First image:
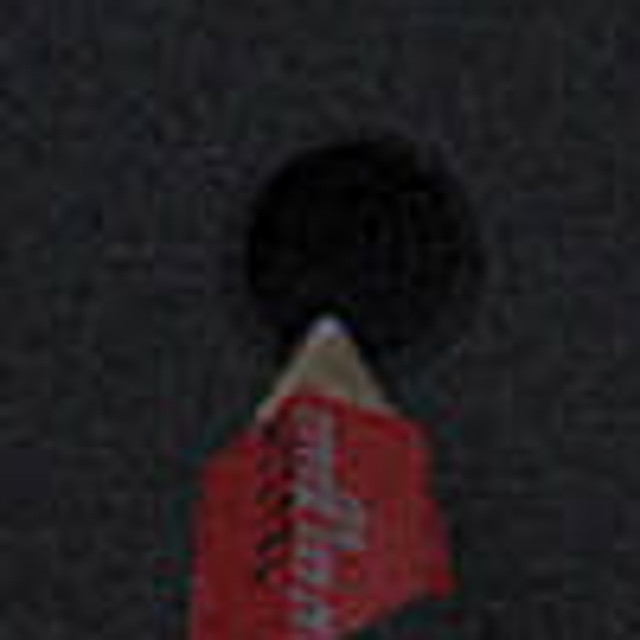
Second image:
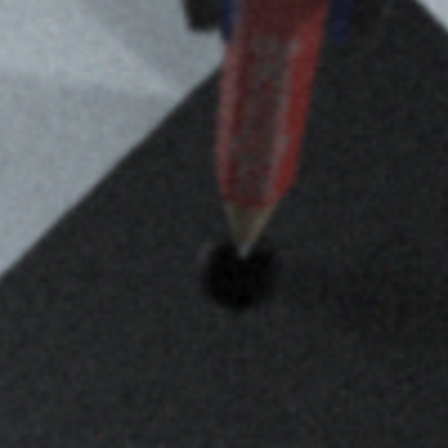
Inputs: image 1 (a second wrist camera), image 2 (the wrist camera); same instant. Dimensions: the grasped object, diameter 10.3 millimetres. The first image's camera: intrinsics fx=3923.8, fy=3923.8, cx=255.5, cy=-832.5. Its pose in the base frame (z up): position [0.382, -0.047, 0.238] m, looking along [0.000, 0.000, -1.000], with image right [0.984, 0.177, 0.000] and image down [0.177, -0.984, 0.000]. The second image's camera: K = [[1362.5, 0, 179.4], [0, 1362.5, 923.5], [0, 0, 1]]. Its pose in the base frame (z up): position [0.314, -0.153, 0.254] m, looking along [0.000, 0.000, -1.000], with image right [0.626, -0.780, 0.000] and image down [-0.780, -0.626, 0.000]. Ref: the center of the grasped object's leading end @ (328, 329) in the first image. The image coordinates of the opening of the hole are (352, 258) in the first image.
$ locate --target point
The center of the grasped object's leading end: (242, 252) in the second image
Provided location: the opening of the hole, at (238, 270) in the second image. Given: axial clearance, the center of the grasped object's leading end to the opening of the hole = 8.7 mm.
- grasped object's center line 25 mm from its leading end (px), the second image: (254, 161)

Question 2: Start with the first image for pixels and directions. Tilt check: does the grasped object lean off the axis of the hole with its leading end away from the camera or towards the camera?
towards

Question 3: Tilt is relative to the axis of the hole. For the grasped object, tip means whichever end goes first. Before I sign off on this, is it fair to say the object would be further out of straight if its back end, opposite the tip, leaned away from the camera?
Yes

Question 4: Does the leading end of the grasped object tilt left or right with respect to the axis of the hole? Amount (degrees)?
right, 1°
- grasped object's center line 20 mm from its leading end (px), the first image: (326, 488)

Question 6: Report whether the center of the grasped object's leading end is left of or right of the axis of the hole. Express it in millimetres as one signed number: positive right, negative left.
-1.4

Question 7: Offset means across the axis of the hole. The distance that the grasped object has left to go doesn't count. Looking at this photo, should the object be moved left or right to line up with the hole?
It should be moved right.
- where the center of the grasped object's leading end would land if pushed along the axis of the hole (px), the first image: (325, 276)
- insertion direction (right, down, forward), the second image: [0.00, 0.00, 1.00]
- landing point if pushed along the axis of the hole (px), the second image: (239, 280)
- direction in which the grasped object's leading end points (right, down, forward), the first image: [0.02, -0.03, 1.00]
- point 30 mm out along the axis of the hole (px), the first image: (370, 463)
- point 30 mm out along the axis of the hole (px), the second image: (248, 158)

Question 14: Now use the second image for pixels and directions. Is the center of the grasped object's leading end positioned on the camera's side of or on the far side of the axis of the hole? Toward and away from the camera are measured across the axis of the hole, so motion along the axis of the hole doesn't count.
camera's side

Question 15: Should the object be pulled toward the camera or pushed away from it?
pushed
